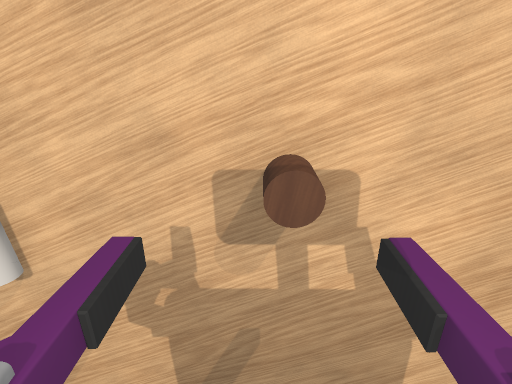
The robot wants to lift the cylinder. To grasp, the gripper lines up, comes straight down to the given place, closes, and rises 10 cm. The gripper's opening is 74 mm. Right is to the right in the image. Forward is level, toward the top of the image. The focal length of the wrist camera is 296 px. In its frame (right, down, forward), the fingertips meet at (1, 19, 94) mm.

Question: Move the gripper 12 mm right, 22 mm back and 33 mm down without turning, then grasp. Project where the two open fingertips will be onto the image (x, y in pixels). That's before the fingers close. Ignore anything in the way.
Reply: (205, 252) and (371, 253)

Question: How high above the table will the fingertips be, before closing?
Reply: 16 mm

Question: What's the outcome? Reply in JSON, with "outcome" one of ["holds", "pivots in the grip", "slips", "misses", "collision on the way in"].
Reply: {"outcome": "misses"}
